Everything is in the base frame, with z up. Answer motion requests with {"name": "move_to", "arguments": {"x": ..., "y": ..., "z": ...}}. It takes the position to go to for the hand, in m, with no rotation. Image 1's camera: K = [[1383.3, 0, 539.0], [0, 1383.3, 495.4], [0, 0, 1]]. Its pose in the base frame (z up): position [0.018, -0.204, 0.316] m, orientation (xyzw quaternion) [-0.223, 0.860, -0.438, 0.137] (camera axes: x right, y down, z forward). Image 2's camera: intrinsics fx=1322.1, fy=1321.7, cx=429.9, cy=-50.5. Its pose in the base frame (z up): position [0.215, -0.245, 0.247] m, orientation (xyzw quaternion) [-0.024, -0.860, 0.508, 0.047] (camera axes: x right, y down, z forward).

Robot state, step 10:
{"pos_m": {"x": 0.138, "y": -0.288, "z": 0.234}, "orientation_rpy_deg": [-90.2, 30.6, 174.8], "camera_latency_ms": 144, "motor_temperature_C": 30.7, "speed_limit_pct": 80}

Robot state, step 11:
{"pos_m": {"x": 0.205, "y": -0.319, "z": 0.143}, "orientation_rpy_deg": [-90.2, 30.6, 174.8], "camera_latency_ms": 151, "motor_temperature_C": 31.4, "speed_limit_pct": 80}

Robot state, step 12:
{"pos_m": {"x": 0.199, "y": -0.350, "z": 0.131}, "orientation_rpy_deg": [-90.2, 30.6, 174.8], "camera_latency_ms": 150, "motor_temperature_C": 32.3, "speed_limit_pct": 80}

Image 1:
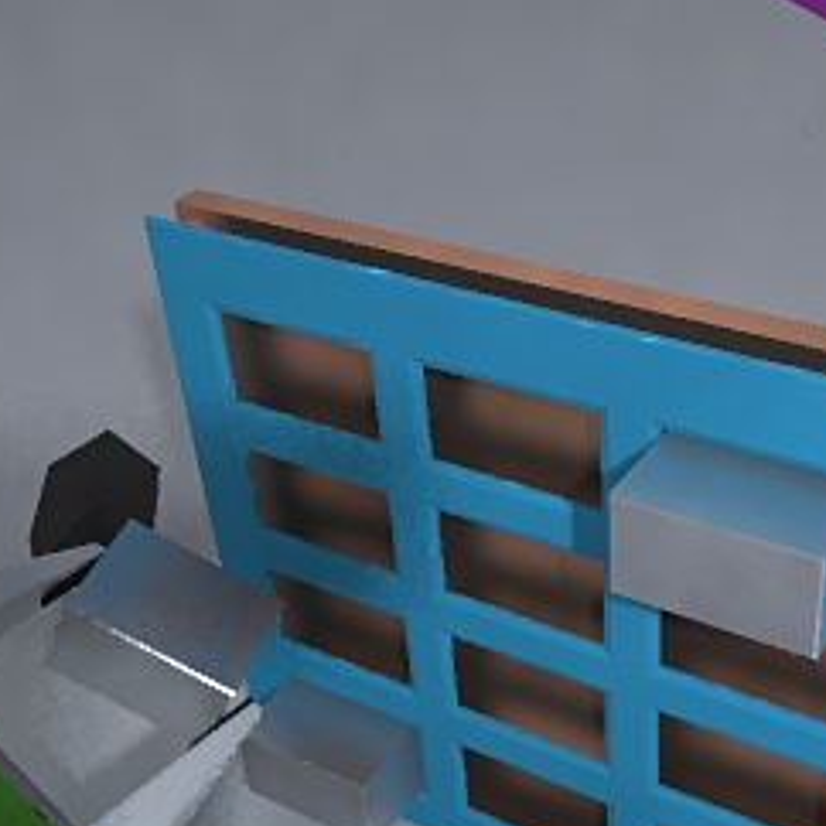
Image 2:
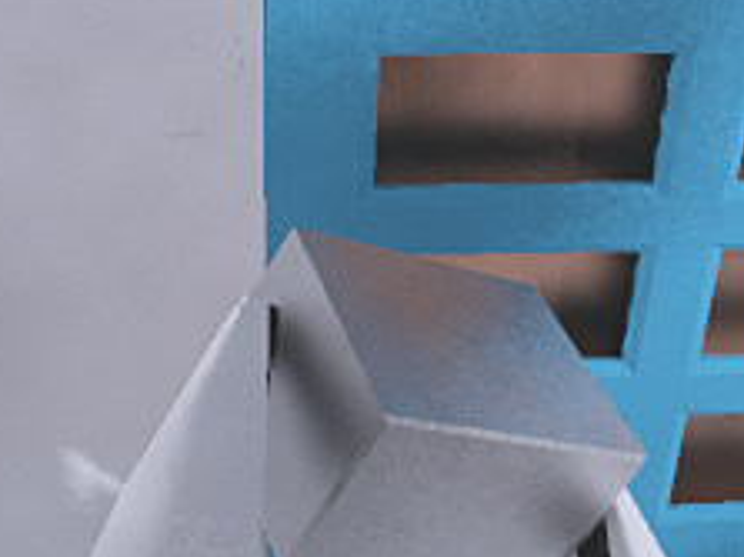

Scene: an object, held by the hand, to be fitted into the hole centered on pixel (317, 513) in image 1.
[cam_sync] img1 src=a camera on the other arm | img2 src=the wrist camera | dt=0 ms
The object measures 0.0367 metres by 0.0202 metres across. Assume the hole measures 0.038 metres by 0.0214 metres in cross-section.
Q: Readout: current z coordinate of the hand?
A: 0.131
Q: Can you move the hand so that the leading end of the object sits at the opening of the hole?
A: {"name": "move_to", "arguments": {"x": 0.179, "y": -0.370, "z": 0.144}}
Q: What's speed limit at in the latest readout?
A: 80%
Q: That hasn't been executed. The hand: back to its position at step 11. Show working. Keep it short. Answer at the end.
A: Now at {"x": 0.199, "y": -0.350, "z": 0.131}
Move by {"x": 0.006, "y": 0.031, "z": 0.012}
x: 0.199 + 0.006 = 0.205
y: -0.350 + 0.031 = -0.319
z: 0.131 + 0.012 = 0.143
=> {"name": "move_to", "arguments": {"x": 0.205, "y": -0.319, "z": 0.143}}
